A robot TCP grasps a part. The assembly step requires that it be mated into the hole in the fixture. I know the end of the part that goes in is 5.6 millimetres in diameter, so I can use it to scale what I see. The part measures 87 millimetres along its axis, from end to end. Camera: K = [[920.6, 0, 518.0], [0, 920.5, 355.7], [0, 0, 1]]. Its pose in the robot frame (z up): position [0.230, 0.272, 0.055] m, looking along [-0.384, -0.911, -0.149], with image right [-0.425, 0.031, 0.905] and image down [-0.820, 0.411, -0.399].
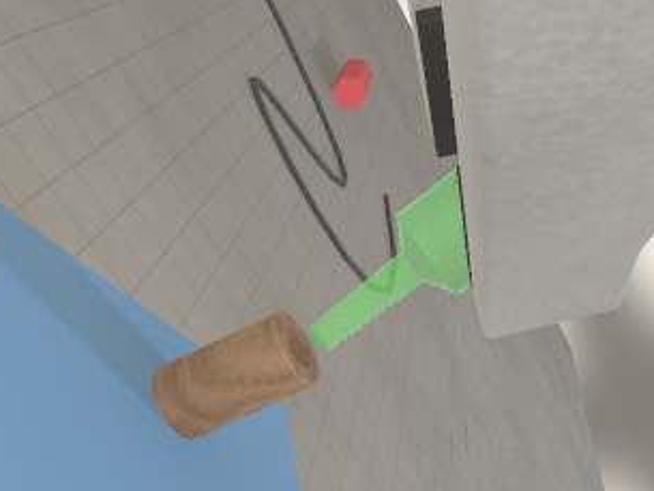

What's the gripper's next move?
Tilt the part's back end 12.9° down in the image and 8.0° closer to the camera, pivoting on its tip. Then guide it straight in.

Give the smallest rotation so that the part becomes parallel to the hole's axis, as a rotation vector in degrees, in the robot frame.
[-11, -10, 0]

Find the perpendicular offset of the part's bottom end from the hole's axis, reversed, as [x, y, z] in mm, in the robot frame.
[0.1, -0.1, 0.0]

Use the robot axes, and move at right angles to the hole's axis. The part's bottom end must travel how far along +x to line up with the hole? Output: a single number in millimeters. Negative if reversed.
0
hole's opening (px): (298, 347)
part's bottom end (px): (319, 339)
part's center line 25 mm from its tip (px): (448, 238)
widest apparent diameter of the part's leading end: 30 px
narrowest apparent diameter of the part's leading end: 6 px
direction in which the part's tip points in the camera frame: [-0.79, 0.61, 0.03]
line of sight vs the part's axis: 79.0°
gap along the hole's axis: 4 mm
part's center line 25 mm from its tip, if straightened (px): (465, 271)
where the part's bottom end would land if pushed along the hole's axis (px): (298, 348)
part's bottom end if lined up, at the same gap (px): (318, 338)
